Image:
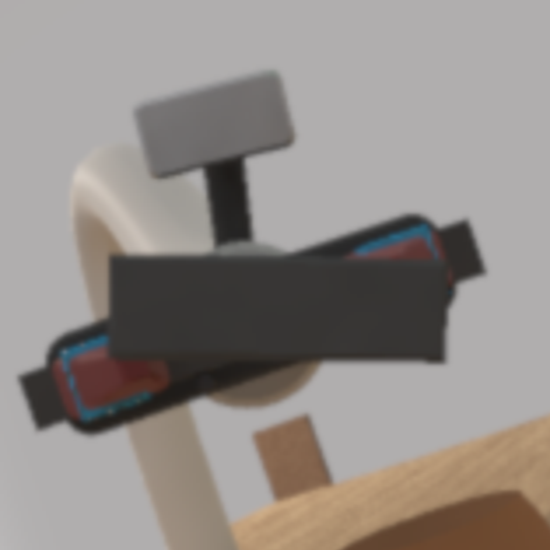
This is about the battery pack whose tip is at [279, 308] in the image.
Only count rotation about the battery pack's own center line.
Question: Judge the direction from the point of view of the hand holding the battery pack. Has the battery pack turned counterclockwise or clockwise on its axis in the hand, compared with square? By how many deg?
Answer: Counterclockwise, 20.1°

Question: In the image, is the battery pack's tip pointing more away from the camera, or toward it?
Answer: Toward

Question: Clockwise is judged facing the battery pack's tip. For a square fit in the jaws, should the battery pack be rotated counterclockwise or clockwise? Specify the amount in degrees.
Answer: Counterclockwise, 20.1°
